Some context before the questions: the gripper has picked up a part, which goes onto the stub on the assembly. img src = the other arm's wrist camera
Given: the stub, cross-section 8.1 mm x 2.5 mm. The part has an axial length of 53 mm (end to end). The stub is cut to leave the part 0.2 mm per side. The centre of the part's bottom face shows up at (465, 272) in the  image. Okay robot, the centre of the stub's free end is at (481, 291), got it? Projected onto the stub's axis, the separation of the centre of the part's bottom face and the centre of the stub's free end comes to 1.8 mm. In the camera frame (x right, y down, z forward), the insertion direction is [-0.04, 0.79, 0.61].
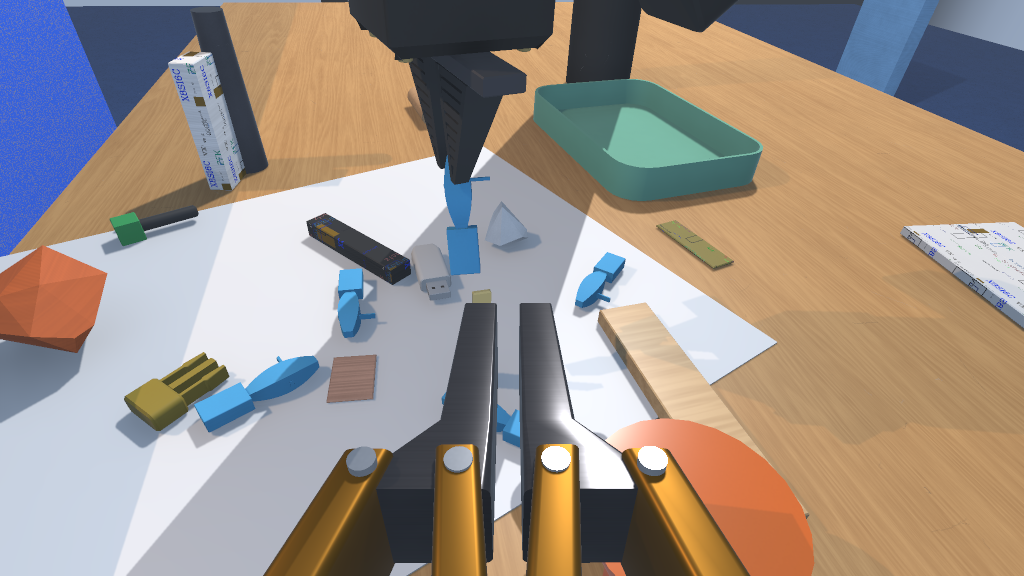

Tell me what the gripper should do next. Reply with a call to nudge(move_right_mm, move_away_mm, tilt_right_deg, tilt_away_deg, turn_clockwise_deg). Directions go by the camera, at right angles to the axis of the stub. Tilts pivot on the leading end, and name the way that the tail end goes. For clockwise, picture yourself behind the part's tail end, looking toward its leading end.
nudge(6.8, -11.2, 5, -20, -13)

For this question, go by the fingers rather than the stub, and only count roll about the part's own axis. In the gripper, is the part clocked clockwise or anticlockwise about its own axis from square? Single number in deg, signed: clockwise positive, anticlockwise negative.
24

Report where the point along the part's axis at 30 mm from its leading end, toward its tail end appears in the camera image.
(459, 204)

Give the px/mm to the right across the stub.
2.3

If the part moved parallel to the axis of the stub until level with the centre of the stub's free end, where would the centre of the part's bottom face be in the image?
(466, 275)

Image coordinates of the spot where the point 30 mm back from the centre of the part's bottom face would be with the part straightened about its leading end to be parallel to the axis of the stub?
(465, 212)
